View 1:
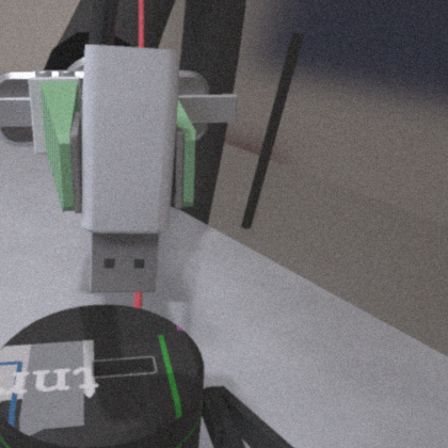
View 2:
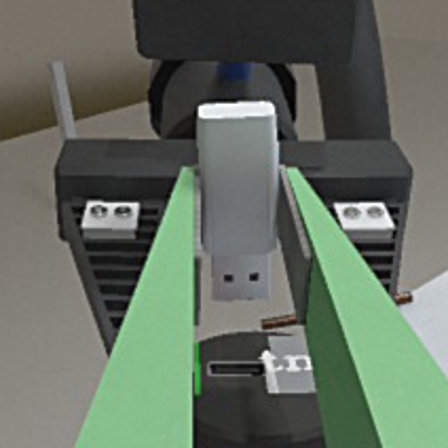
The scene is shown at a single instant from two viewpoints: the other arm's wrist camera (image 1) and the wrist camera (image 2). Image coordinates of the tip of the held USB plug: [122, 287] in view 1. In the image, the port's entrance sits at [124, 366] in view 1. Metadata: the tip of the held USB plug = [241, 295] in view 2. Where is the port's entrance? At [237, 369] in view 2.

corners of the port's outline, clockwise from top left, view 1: [93, 361], [152, 357], [155, 372], [94, 377]
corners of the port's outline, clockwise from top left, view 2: [209, 363], [264, 363], [266, 374], [209, 375]
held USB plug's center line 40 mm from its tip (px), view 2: [236, 115]
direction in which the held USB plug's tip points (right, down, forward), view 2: [0.06, 0.96, 0.29]
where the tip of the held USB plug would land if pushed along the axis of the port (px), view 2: [237, 369]
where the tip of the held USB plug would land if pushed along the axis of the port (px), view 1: [124, 367]

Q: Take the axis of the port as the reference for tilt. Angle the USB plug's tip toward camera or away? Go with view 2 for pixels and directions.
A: toward

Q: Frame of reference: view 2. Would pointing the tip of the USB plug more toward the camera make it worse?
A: No

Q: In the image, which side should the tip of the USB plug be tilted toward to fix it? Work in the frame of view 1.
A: Right

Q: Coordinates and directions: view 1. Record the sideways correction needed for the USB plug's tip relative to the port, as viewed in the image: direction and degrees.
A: Right, 3.2°

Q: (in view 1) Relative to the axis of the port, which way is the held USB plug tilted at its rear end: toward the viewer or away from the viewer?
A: away

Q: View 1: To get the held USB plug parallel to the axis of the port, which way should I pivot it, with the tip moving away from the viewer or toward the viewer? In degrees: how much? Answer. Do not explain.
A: away, 5.4°
